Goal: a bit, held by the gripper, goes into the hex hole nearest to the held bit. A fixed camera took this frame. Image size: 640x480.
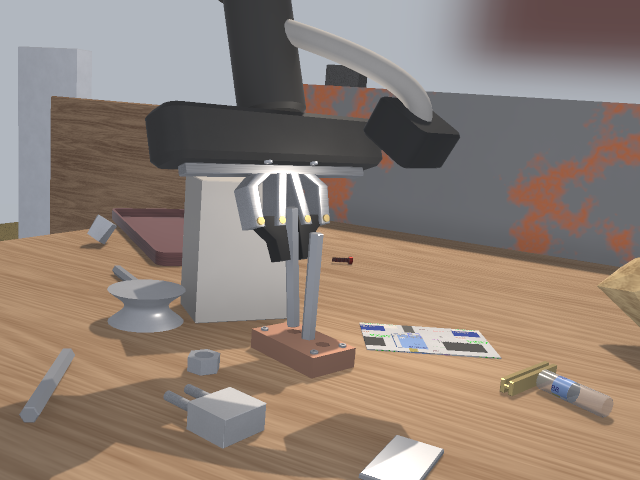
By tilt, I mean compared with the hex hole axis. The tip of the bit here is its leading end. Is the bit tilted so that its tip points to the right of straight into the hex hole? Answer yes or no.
yes

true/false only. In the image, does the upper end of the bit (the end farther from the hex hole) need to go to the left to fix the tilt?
false

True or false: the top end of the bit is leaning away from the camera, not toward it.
False

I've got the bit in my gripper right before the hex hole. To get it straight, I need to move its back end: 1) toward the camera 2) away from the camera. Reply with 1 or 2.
2

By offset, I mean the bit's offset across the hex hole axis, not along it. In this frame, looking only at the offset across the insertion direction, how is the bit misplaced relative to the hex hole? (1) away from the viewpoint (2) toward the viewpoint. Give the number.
1

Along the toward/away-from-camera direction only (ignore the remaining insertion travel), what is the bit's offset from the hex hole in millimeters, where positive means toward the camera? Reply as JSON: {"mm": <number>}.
{"mm": -2.9}
